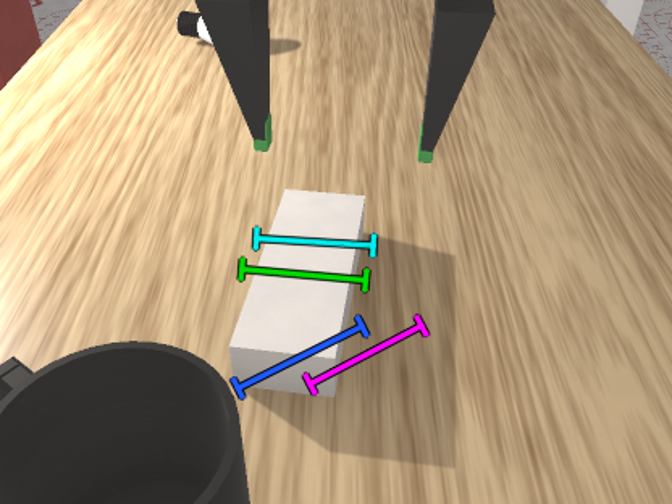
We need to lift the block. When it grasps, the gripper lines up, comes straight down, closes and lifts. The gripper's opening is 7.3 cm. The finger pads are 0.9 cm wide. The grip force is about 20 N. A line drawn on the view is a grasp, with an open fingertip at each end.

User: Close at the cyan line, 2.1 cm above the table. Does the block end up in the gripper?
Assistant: Yes.
